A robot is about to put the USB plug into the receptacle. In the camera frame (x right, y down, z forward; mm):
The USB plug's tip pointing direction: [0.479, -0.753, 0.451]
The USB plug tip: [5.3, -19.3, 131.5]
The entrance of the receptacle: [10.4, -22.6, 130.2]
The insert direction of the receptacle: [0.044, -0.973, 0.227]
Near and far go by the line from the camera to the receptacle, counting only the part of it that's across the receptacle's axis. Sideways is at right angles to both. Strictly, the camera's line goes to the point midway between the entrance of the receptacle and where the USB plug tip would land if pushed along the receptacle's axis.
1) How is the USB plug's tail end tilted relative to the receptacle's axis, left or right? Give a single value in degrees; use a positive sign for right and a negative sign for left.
-25

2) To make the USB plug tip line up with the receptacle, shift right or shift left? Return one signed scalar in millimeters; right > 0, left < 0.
5.0

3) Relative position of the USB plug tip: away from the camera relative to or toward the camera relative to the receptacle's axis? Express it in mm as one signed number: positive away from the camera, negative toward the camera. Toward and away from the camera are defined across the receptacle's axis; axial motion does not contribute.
1.8

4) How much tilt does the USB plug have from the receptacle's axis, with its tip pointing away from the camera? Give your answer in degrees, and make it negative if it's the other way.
19
